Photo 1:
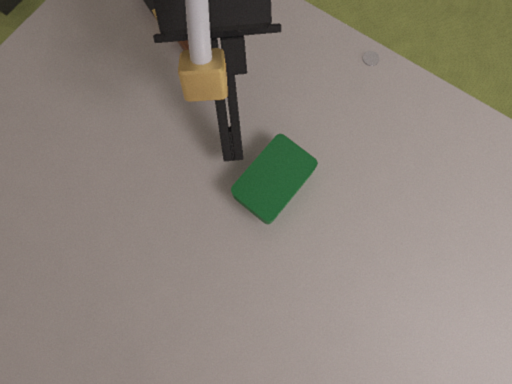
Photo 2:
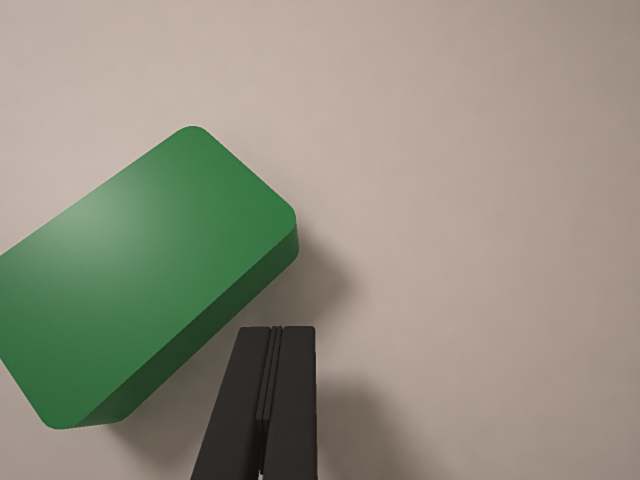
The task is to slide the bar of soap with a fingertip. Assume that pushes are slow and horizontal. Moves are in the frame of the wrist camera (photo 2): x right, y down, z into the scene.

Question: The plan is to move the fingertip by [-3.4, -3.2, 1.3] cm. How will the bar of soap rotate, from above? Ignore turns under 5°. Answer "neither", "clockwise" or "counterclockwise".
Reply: counterclockwise

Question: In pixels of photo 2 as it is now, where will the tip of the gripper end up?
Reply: [174, 234]

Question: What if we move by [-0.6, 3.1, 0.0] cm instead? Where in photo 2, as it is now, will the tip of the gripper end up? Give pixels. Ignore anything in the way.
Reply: [255, 461]
